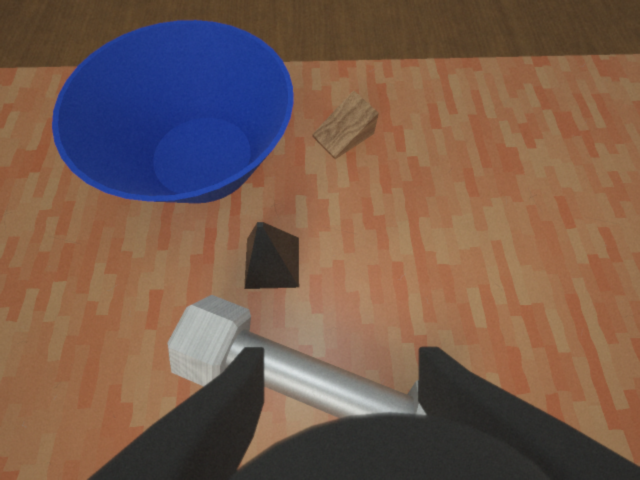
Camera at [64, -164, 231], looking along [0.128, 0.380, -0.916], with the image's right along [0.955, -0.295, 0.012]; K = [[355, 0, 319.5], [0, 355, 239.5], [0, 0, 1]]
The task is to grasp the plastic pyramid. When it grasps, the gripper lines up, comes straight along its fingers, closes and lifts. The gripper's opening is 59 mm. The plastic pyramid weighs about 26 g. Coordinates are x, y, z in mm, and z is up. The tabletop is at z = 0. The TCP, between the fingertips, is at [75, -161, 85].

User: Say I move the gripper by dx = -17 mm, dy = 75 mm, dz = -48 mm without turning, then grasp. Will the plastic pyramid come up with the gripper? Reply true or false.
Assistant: true
